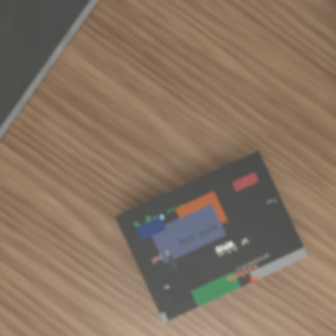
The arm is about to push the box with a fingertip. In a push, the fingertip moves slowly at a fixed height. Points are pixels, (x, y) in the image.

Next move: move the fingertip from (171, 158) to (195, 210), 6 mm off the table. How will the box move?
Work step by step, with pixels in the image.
In the image, it goes mostly down.
The center of mass is at (209, 237).
The push's line passes through the center of mass.
Pushing down, through the center of mass, slides it with almost no turn.
Answer: It slides along with almost no turn.
